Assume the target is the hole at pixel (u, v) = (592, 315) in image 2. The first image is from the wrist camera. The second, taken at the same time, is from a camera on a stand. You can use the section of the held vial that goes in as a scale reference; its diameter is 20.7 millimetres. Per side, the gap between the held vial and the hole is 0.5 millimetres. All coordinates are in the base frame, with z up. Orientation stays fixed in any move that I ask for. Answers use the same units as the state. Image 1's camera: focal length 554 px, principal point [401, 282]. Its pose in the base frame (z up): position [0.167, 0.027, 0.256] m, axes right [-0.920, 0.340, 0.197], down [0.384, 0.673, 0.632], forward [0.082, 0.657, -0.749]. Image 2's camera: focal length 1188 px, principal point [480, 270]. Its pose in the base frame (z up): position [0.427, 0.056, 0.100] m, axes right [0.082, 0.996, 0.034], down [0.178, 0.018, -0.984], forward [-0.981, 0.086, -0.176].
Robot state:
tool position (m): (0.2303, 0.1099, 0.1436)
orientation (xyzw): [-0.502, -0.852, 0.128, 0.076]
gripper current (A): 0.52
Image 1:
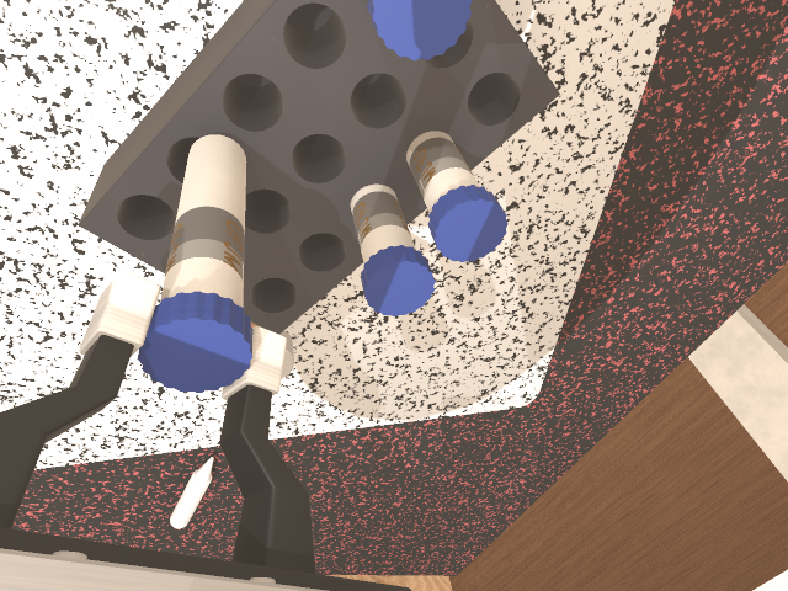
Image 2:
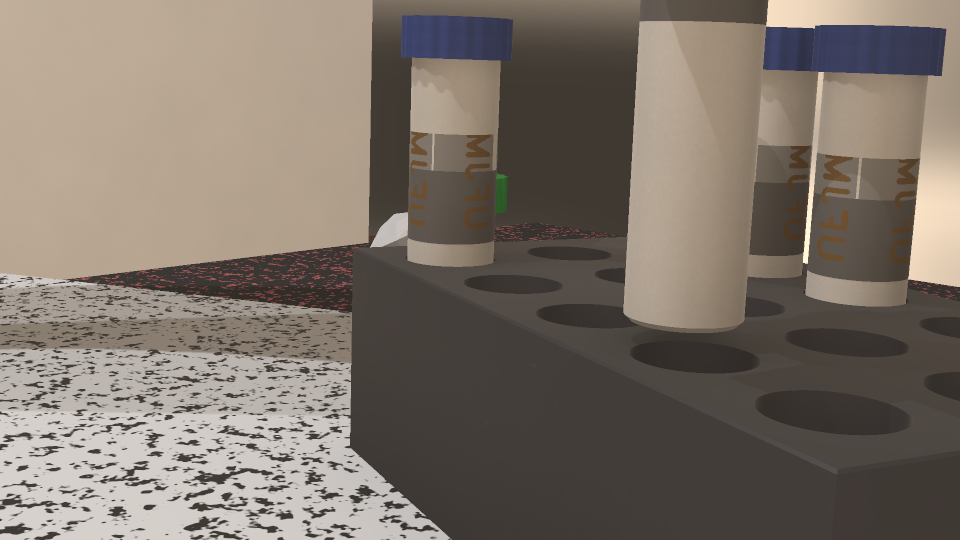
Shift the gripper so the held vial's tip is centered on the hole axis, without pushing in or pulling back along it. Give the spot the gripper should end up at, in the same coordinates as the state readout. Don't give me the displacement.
(0.2087, 0.0980, 0.1436)
